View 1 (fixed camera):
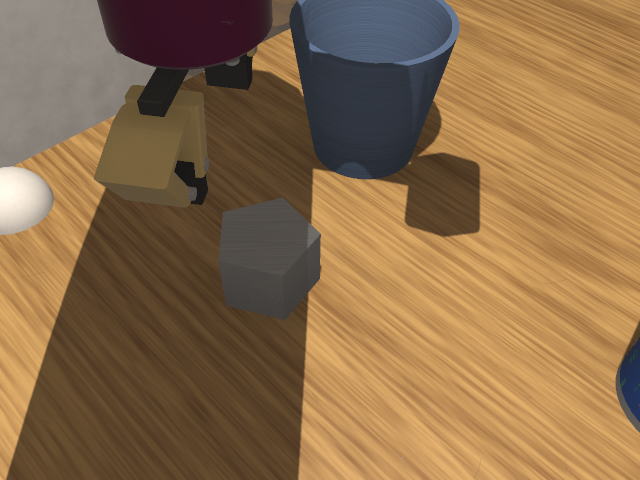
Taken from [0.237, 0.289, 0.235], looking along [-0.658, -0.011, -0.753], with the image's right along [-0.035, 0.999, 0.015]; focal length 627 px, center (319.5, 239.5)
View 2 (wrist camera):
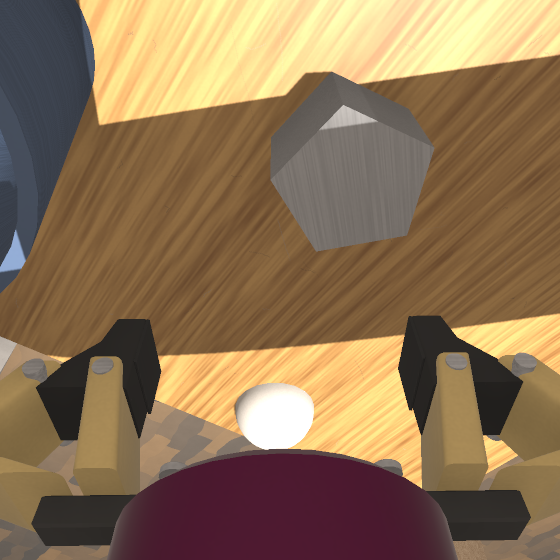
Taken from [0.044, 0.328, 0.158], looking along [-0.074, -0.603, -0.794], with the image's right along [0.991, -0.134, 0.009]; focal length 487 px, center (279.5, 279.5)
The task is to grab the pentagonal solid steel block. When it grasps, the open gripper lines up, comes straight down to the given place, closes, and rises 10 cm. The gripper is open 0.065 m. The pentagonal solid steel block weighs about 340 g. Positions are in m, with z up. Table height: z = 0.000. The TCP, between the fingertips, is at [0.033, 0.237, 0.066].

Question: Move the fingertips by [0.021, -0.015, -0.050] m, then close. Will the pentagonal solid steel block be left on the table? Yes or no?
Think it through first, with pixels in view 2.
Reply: Open fingertips: [250, 271] and [430, 269]
Their height above the table: 0.017 m
Way in: clear.
Between the pads: nothing. They close 0.009 m to the side of it.
Answer: Yes

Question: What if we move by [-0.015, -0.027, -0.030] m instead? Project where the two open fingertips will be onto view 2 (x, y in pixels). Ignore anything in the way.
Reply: [152, 344] and [338, 342]
